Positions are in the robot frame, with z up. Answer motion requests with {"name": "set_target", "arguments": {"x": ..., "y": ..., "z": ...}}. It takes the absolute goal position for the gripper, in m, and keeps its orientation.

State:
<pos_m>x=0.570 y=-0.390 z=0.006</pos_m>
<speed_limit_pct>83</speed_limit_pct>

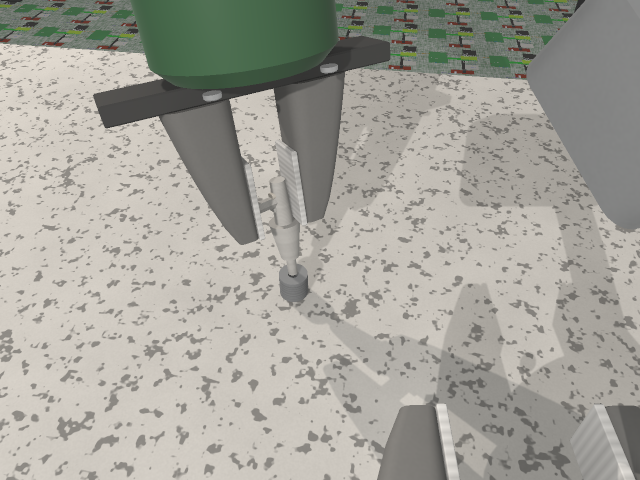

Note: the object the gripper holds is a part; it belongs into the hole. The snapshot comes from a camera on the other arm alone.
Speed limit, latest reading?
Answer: 83%
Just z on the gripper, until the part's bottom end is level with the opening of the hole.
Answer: {"name": "set_target", "arguments": {"x": 0.570, "y": -0.390, "z": 0.005}}
